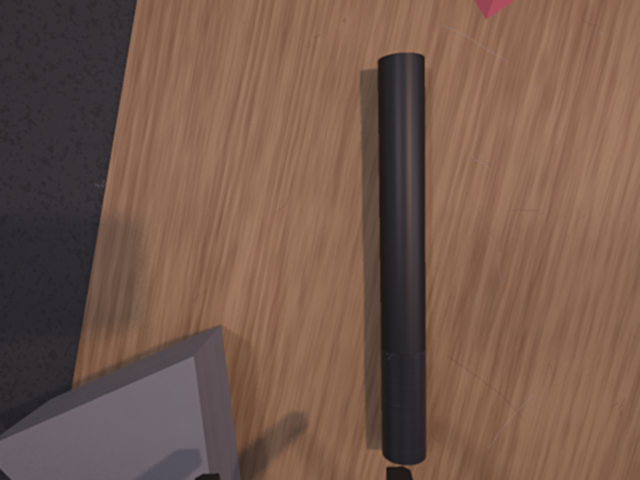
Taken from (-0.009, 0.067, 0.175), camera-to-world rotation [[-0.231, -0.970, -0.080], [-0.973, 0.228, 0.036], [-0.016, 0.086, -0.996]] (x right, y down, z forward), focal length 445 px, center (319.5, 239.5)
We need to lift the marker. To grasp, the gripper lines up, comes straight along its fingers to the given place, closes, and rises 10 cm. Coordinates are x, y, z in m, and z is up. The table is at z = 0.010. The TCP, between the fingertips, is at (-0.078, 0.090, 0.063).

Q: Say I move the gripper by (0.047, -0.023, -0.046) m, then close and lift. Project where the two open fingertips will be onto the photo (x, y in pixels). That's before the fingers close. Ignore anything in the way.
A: (279, 266) and (402, 260)

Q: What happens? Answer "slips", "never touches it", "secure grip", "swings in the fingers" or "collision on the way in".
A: collision on the way in

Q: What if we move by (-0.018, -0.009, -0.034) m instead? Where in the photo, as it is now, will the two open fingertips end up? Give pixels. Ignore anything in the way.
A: (281, 463) and (409, 458)
